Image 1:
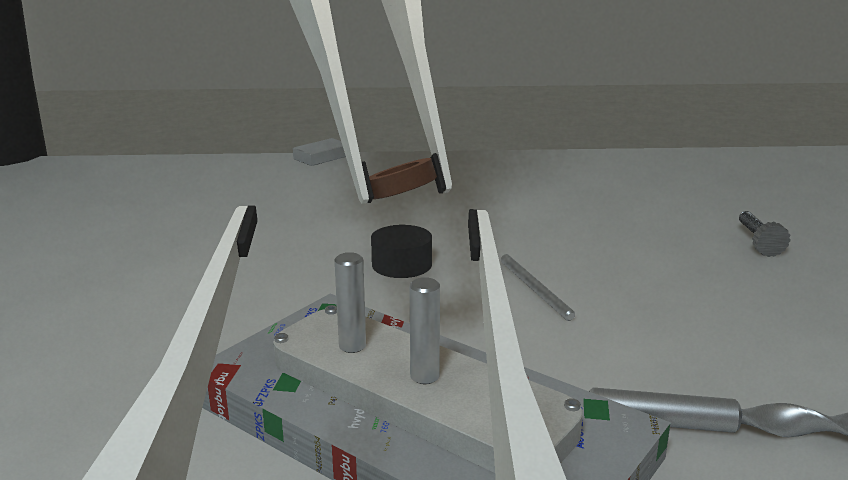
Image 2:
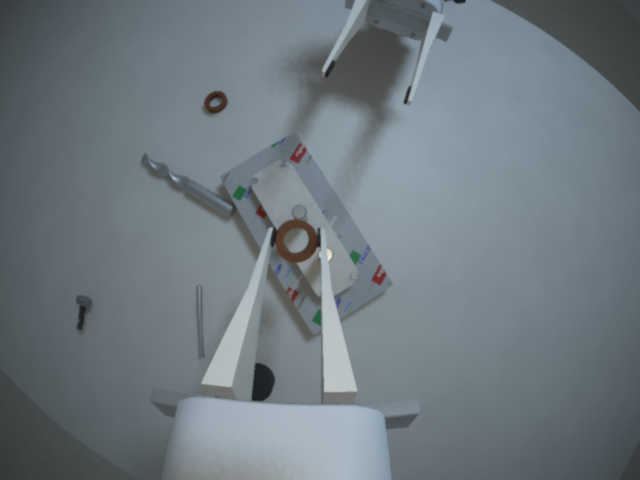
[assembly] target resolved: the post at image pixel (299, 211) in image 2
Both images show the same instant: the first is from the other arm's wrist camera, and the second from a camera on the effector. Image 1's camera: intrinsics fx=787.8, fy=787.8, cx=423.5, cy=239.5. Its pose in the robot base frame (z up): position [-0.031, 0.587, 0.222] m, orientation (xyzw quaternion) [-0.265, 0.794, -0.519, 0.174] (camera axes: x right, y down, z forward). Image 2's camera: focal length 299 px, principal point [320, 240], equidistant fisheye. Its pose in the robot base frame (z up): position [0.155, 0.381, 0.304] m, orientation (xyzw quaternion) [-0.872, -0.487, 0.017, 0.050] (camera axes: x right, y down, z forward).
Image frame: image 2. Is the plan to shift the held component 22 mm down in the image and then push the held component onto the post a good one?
No. That move goes the wrong way. Tilt the held component's upper end 12 degrees left and 17 degrees up in the image, pivoting on its bottom. Shift the held component 22 mm up in the image. Then guide it straight on.
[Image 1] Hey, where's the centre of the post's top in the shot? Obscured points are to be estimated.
[424, 283]
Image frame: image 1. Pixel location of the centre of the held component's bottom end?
[403, 187]
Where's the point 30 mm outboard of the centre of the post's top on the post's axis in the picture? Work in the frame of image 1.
[424, 201]
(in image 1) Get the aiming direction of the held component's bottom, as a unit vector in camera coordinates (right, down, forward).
[0.30, 0.93, 0.19]
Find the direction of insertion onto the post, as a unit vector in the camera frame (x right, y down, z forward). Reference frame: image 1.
[0.00, 0.92, 0.40]
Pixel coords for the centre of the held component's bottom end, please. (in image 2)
[295, 239]
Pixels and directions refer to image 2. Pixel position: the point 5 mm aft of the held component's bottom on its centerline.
[296, 241]
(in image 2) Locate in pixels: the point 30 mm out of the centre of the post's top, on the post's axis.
[296, 201]
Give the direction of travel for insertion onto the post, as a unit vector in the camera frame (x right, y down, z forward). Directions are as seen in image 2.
[-0.02, 0.10, 0.99]
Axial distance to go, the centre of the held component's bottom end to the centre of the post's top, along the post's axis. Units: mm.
27 mm
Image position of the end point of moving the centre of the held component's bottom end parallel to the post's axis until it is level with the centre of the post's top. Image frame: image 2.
[297, 243]
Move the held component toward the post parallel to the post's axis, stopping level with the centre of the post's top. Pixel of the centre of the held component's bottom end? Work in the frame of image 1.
[404, 257]
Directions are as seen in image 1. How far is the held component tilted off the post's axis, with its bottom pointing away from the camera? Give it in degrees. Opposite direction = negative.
-12
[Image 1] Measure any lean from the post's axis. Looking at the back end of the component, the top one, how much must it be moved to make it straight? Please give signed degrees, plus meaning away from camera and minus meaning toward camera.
-12°
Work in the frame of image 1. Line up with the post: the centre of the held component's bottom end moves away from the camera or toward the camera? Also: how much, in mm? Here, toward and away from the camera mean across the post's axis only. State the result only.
toward, 21 mm
